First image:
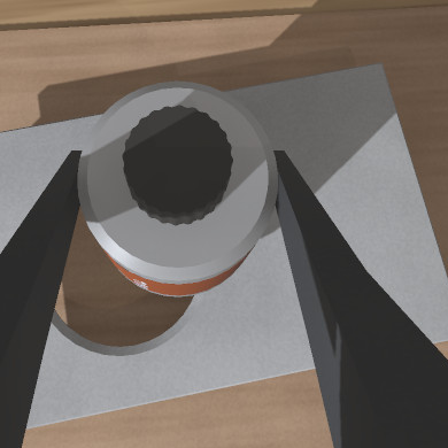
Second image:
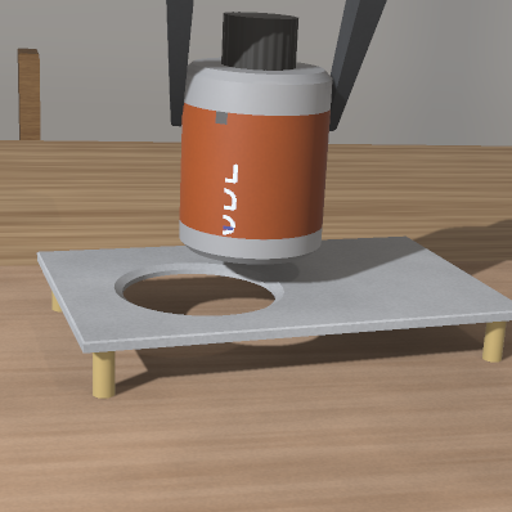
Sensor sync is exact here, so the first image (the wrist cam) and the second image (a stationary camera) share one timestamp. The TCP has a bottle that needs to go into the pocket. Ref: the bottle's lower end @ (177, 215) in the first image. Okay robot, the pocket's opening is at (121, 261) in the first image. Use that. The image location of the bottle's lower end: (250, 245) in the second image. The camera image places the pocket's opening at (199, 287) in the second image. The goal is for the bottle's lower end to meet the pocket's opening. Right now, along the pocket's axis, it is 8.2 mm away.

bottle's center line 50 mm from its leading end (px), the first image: (177, 168)
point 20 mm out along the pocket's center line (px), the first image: (115, 251)
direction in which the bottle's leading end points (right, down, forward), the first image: [0.00, 0.37, 0.93]
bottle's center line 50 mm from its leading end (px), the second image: (259, 49)
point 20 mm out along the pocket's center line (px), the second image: (202, 209)
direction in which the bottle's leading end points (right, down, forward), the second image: [-0.06, 0.95, 0.32]
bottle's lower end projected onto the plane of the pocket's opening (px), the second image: (248, 276)
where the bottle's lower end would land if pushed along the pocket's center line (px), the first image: (177, 221)
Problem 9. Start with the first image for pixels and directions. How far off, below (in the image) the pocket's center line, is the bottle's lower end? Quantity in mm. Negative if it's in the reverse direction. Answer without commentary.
-9.5
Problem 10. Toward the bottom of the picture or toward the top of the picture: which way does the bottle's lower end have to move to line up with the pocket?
down
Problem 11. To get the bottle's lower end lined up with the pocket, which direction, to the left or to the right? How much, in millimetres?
left, 13.5 mm
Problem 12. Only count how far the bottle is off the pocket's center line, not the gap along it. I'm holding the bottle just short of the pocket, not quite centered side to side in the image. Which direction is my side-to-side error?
Rightward.
